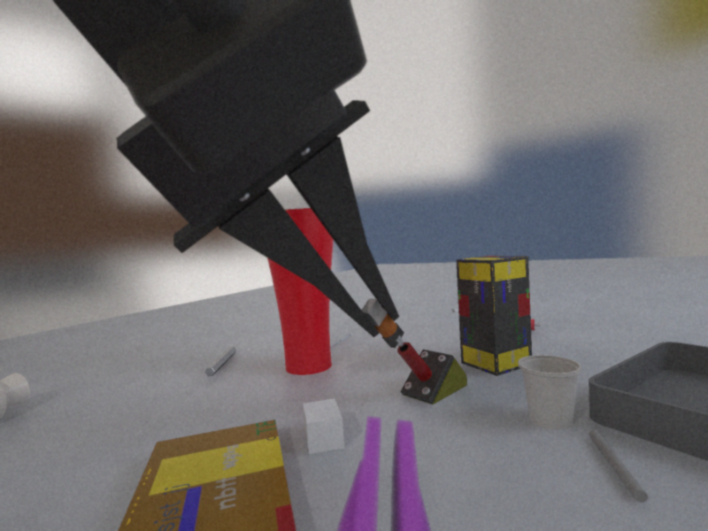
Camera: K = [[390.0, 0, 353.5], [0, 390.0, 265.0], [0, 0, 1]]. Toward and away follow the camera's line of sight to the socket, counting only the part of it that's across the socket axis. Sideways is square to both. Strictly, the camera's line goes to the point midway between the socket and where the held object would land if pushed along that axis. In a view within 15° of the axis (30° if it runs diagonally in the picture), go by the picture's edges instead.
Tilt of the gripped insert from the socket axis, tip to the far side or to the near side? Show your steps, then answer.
If it were straight, the gripped insert would be seen about 48° from end-on
It's seen about 52° from end-on
Its rear end leans 52 - 48 = 4° to the far side, so its tip points to the near side
So: Near side
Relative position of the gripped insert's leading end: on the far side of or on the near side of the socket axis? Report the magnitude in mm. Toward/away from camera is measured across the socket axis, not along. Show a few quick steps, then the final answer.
Tip at (401, 344), socket at (404, 347)
Gap along the axis ≈ 5.0 mm
Pushed straight in, it lands at (404, 349)
Its miss has a component of 1.5 px to the near side
Scale that way ≈ 1.04 px/mm
Offset = 1.5 / 1.04 = 1.4 mm
So: 1.4 mm to the near side
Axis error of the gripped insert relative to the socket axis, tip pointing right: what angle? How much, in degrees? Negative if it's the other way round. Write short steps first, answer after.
Tip at (401, 344)
30 mm back along its center line: (376, 315)
If it were straight, that would be at (379, 316)
The difference has a component of 1.5 px left
At about 1.58 px/mm, that's 1.5 / 1.58 = 0.9 mm
Its rear end leans asin(0.9 / 30) = 2° that way, so its tip points right
So: 2
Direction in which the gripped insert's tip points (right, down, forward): [0.57, 0.71, 0.42]
